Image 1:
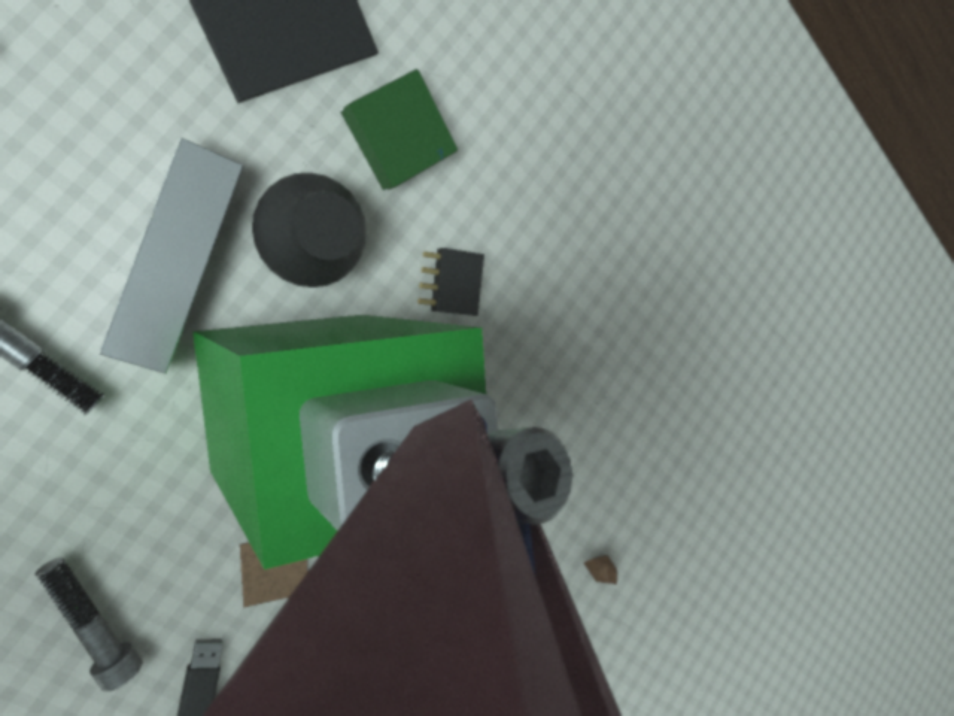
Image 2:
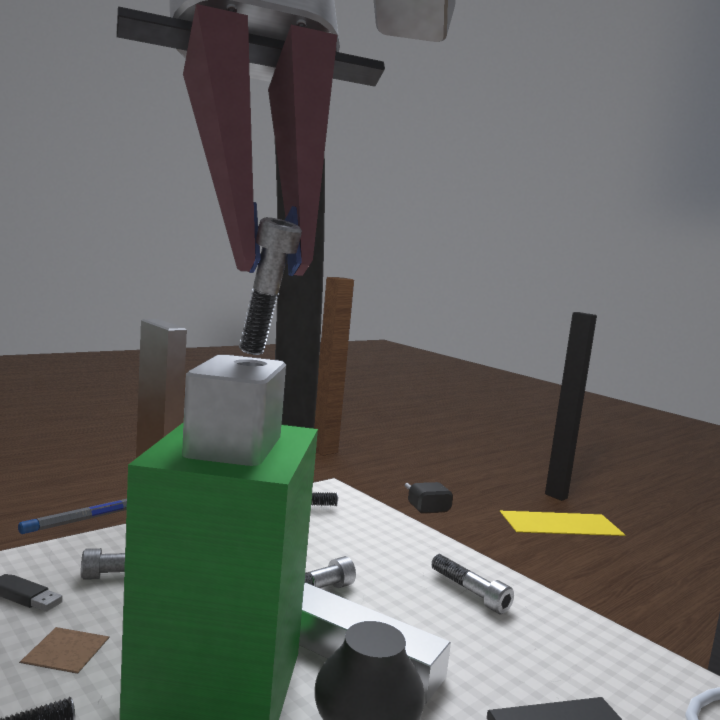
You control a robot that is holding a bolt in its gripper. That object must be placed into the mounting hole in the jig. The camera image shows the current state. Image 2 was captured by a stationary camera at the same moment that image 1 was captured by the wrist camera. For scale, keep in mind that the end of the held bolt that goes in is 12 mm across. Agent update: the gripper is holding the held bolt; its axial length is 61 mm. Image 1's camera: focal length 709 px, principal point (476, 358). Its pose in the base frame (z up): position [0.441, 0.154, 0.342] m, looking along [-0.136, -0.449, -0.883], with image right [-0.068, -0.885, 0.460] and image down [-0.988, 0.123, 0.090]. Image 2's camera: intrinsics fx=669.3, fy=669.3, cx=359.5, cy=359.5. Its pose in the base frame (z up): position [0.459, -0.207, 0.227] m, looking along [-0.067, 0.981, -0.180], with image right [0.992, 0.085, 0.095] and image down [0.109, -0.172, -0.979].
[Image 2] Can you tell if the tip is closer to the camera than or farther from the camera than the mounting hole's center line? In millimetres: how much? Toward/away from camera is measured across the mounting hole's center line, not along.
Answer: 0.3 mm farther
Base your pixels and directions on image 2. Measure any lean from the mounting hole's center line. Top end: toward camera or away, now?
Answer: toward
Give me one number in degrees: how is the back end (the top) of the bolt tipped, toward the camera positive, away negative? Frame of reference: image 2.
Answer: +11°
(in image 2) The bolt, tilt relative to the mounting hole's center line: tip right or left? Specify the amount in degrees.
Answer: 9 degrees left
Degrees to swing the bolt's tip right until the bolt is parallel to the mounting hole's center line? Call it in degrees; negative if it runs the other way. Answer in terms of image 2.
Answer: 9
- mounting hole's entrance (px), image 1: (385, 467)
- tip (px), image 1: (392, 473)
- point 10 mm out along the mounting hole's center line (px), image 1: (399, 475)
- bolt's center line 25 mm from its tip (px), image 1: (443, 473)
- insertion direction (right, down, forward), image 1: [-0.46, -0.09, 0.88]
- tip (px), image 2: (251, 349)
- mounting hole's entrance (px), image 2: (250, 362)
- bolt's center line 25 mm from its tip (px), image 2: (263, 299)
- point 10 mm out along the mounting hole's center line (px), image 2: (251, 341)
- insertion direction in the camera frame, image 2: [-0.09, 0.98, 0.18]
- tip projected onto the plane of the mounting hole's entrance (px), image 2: (250, 362)
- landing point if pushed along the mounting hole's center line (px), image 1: (384, 467)
